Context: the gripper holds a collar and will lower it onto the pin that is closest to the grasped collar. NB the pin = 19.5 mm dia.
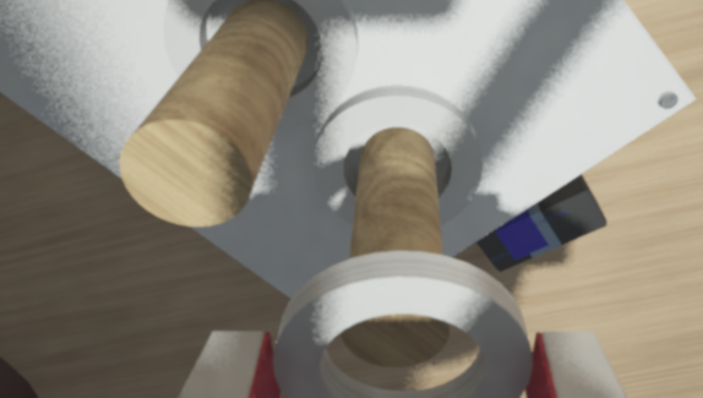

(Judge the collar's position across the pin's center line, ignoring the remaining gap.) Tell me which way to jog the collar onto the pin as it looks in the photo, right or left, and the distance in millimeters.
Left, 1.4 millimeters

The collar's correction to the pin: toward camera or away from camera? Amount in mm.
Toward camera, 1.1 mm.

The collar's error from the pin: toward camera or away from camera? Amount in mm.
Away from camera, 1.1 mm.

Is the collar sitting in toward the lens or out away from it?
out
